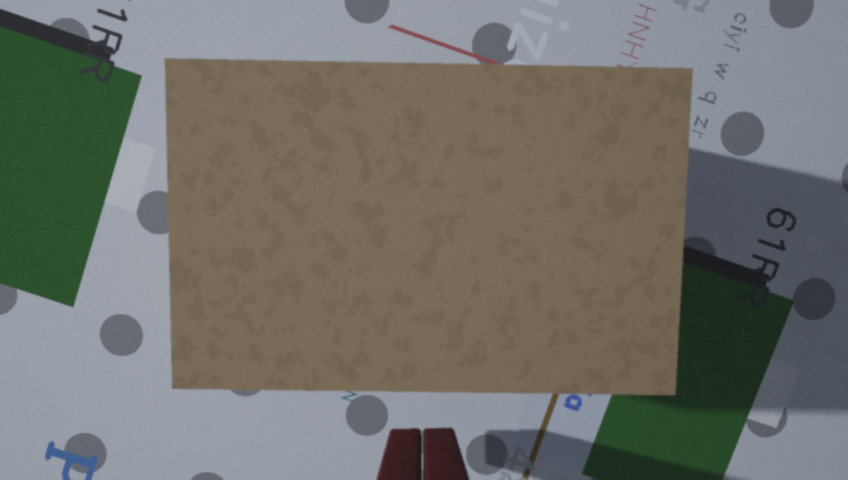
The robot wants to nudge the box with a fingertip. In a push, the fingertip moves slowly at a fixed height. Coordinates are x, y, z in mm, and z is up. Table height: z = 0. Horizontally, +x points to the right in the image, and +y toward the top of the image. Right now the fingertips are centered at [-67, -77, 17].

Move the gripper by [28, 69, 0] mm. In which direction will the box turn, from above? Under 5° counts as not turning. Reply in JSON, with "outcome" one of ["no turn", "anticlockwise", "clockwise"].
{"outcome": "anticlockwise"}
